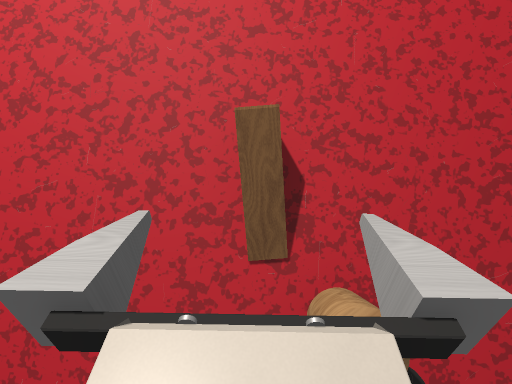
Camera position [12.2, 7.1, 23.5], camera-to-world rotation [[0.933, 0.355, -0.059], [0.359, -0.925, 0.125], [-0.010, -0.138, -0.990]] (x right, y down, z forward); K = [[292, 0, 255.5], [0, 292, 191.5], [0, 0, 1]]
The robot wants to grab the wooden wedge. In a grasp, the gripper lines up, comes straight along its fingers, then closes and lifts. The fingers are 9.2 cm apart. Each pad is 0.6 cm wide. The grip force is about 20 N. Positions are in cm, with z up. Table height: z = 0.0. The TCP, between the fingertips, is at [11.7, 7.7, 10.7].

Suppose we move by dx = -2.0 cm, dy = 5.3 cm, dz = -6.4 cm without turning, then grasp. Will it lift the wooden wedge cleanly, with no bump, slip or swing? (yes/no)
no
